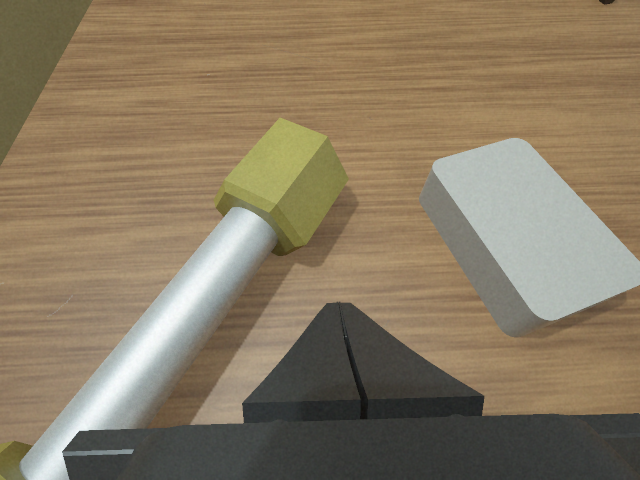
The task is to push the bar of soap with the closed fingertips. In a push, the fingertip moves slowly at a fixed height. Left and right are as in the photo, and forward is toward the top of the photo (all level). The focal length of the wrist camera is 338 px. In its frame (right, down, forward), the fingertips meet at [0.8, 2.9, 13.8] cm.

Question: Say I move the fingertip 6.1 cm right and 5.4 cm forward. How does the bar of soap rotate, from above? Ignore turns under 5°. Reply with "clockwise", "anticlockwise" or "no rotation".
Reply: clockwise

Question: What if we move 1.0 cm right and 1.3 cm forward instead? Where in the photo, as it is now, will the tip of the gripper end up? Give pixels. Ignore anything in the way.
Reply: [360, 281]

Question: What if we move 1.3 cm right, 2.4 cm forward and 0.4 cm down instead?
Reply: [365, 262]

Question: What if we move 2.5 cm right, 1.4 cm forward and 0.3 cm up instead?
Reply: [395, 275]
